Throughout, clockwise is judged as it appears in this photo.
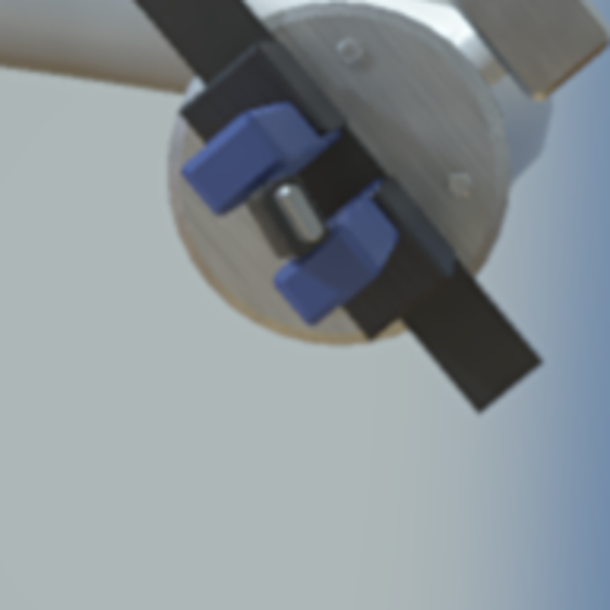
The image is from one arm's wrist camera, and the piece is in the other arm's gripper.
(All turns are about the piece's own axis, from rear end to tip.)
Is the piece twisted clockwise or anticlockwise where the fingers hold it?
Clockwise

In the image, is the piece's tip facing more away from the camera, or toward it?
Toward
